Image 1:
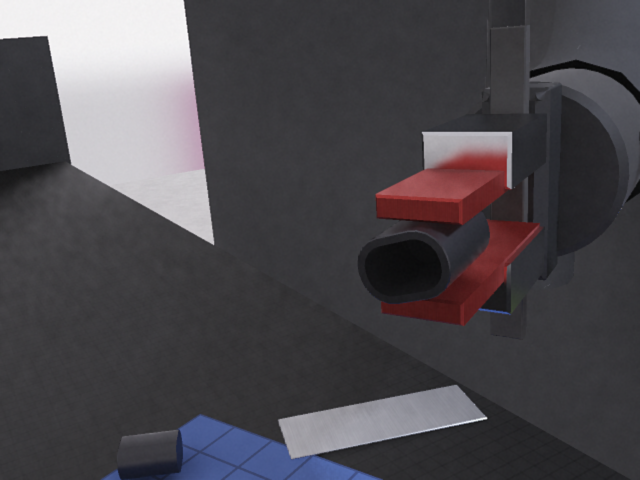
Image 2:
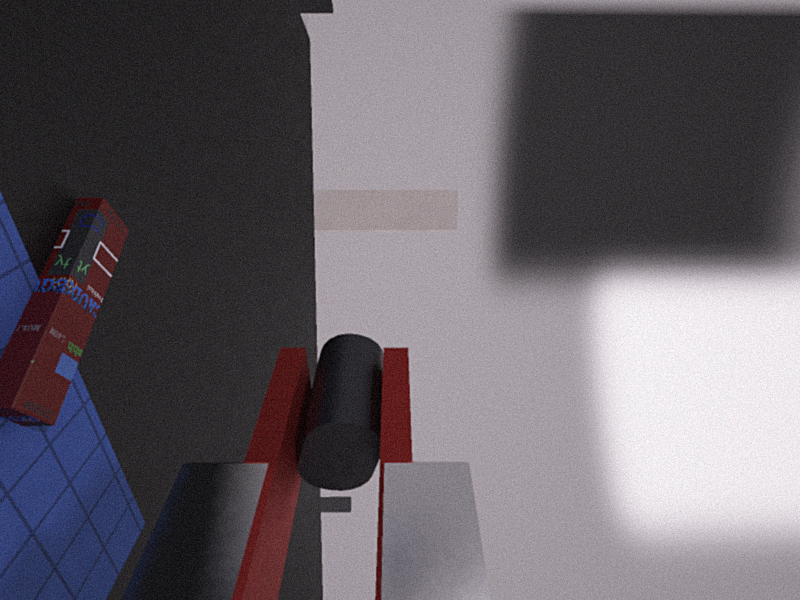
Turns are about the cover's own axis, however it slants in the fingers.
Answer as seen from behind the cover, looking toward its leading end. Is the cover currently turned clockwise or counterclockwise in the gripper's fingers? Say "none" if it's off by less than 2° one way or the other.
clockwise
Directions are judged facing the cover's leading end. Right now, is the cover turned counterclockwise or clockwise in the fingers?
counterclockwise
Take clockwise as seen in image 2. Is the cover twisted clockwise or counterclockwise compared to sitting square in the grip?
clockwise
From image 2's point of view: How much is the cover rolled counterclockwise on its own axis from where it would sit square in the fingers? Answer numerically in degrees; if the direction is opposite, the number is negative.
-16.6
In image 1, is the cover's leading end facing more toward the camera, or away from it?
toward
